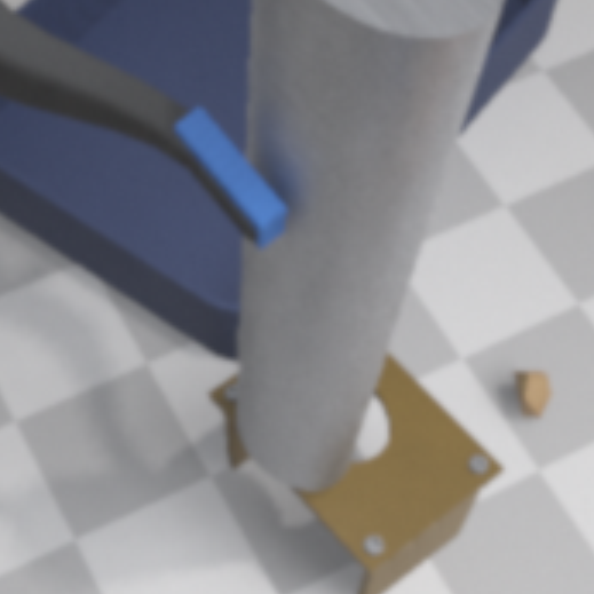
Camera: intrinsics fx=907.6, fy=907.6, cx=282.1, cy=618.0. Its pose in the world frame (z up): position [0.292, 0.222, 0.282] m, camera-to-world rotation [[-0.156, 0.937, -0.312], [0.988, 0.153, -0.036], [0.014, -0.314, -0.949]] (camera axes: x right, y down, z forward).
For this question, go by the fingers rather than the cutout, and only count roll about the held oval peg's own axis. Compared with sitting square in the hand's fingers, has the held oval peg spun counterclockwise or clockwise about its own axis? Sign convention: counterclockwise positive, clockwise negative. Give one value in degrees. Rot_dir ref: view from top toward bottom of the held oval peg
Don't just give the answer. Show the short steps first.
Across its bottom, its midline runs from (252, 385) to (336, 482)
Square in the fingers, that would run from (251, 385) to (337, 481)
So it's rolled about 1° clockwise
Answer: -1
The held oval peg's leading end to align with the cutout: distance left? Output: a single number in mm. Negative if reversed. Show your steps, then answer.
Bottom at (293, 433), cutout at (333, 409)
Gap along the axis ≈ 7.6 mm
Pushed straight in, it lands at (293, 446)
Its miss has a component of 37.1 px left
Scale that way ≈ 3.41 px/mm
Offset = 37.1 / 3.41 = 10.9 mm
Answer: -10.9
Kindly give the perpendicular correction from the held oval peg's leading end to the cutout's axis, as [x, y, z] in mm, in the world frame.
[-14.1, 10.0, 0.0]
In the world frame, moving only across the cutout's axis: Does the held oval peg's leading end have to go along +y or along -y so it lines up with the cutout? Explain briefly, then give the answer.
Move right ≈ 10.9 mm, along [-0.07, 1.00, 0.00]
Move farther from the camera ≈ 13.4 mm, along [-1.00, -0.07, 0.00]
y: 10.9 × 1.0 + 13.4 × -0.07 = 10.0 mm
Answer: +y
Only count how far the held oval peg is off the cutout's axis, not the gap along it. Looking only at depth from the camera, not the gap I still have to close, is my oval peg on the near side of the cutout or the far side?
It's on the near side.
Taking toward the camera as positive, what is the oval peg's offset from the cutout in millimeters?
13.4 mm
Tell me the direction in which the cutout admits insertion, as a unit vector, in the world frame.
[0.00, 0.00, -1.00]
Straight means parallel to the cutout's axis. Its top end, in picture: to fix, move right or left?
left
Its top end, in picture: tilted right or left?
right
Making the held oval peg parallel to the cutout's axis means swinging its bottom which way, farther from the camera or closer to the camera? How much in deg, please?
3 deg closer
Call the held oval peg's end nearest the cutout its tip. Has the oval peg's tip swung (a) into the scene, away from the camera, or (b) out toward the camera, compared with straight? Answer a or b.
a
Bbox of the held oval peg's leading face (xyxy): [236, 377, 351, 490]
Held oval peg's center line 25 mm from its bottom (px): (301, 389)
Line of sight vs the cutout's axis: 31 deg
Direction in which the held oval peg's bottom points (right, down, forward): [-0.07, 0.25, 0.97]
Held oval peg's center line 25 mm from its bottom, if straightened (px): (296, 383)
